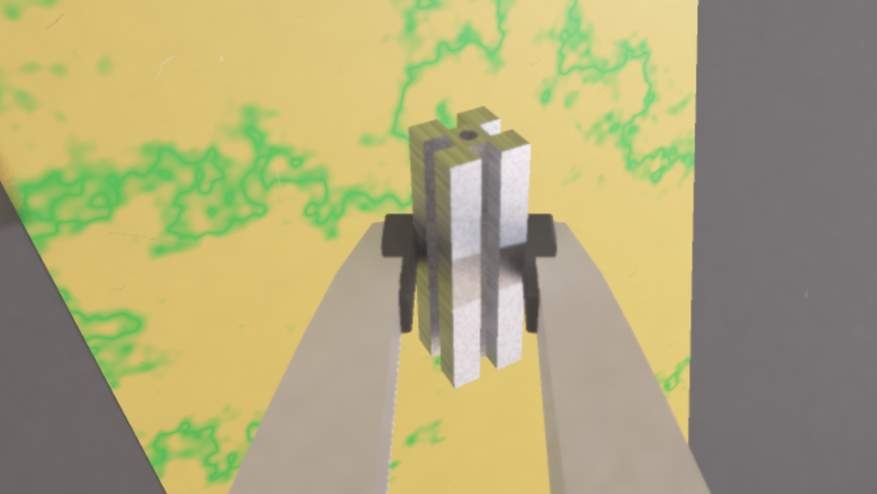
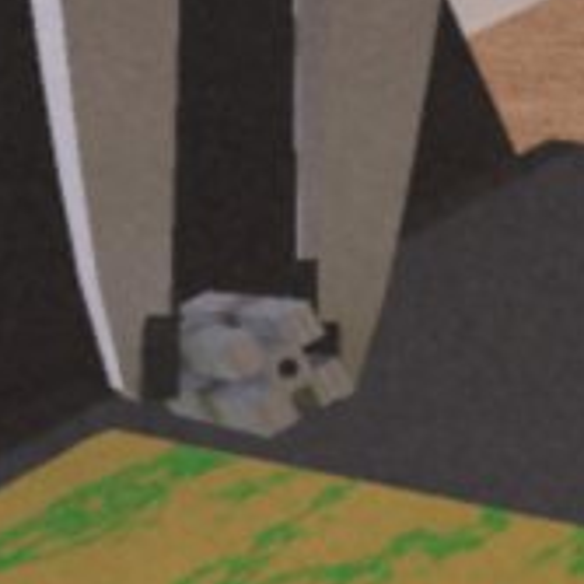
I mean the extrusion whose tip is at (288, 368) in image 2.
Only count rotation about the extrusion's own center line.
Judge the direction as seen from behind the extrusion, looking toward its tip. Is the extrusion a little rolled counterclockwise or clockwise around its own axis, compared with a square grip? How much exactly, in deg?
29.8° clockwise
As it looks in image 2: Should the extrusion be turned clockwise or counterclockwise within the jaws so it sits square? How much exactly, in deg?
29.8° clockwise
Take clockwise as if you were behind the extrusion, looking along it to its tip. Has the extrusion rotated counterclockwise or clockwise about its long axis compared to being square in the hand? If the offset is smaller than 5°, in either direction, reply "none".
clockwise
